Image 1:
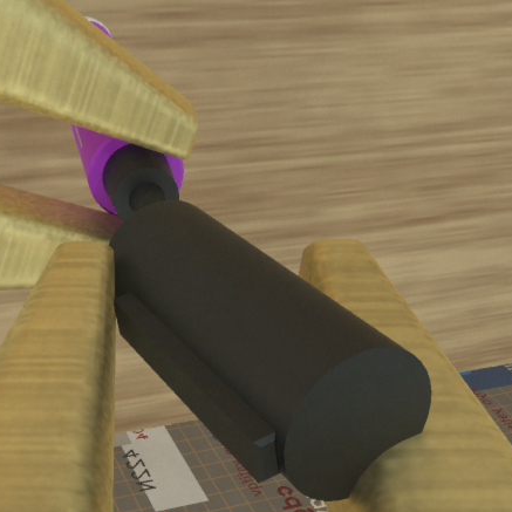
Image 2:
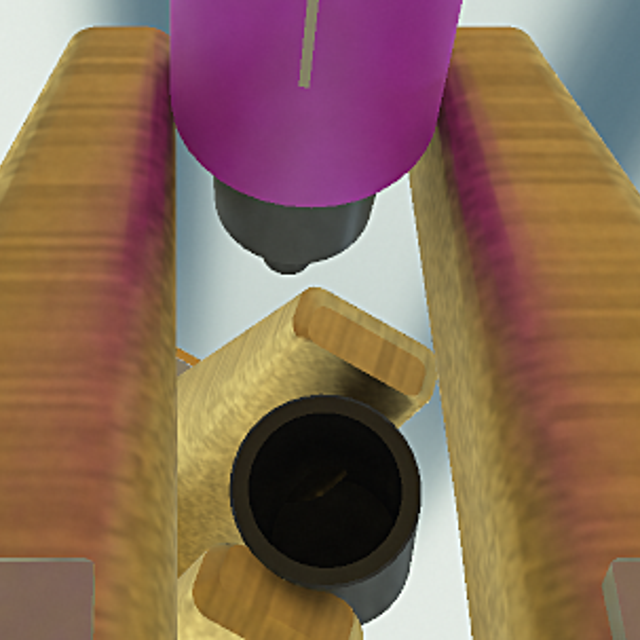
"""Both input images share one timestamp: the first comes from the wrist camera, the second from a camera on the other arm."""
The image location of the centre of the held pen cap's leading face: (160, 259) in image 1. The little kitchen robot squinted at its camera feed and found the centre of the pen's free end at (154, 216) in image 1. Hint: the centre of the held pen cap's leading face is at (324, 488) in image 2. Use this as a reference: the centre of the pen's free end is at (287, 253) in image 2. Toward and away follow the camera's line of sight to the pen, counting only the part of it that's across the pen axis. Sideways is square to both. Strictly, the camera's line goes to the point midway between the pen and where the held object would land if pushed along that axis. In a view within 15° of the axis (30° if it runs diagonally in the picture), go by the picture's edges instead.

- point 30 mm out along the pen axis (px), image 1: (190, 300)
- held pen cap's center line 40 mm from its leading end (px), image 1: (338, 408)
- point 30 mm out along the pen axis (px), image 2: (268, 426)
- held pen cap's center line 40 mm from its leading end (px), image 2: (334, 546)
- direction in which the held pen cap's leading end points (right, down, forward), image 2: [-0.11, -0.37, -0.92]
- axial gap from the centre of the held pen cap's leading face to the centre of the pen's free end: 29.8 mm
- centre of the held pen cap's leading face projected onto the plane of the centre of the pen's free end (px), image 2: (354, 323)
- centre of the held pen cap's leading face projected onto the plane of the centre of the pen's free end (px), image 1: (128, 181)
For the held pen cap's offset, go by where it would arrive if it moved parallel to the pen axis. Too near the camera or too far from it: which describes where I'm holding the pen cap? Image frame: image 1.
Too near the camera.
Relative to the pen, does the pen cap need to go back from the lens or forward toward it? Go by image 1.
Back from the lens, 7.7 mm.
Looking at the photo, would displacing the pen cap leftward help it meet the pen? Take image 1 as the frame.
No
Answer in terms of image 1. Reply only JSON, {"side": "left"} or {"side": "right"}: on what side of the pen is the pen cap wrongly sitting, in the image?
{"side": "left"}
